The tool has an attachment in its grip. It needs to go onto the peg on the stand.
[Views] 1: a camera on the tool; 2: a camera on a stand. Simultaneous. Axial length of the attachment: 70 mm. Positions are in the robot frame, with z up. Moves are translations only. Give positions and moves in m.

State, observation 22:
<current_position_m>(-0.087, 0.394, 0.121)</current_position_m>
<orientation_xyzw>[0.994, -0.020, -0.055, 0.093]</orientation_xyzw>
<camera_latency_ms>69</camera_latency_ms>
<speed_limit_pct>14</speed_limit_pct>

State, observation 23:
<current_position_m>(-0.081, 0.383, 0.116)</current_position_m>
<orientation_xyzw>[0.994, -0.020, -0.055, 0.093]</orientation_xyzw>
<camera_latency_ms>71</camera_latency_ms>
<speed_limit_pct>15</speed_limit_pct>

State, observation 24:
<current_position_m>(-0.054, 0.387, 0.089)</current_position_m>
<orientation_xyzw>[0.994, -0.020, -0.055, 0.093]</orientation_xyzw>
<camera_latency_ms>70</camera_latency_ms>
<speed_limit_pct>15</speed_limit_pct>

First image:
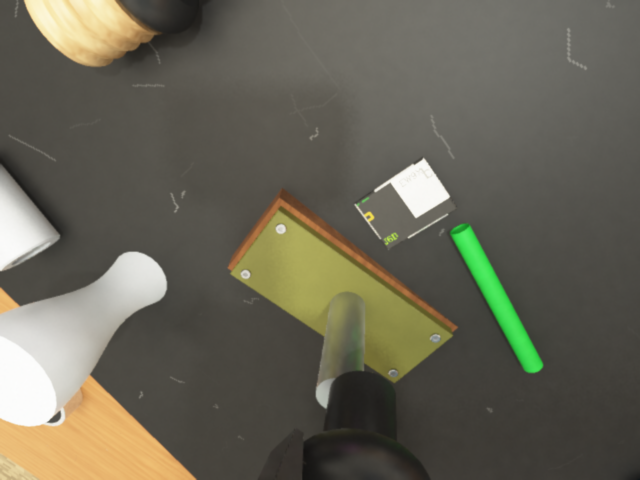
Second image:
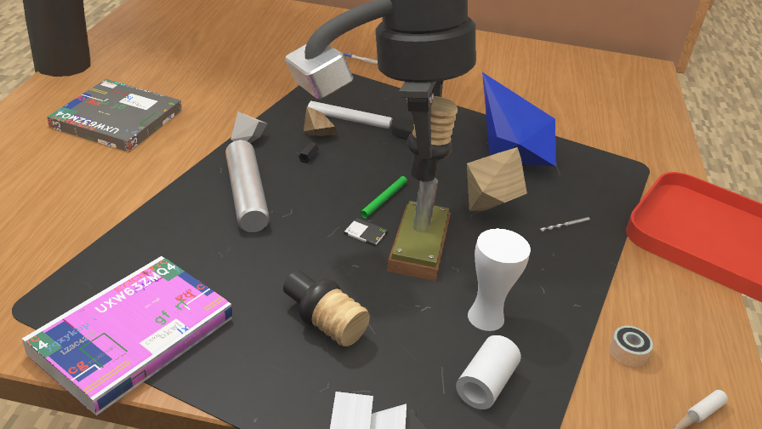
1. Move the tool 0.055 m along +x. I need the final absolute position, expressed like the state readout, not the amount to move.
(0.001, 0.387, 0.089)
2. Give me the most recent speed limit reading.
15%
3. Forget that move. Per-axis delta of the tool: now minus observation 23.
(0.027, 0.004, -0.027)
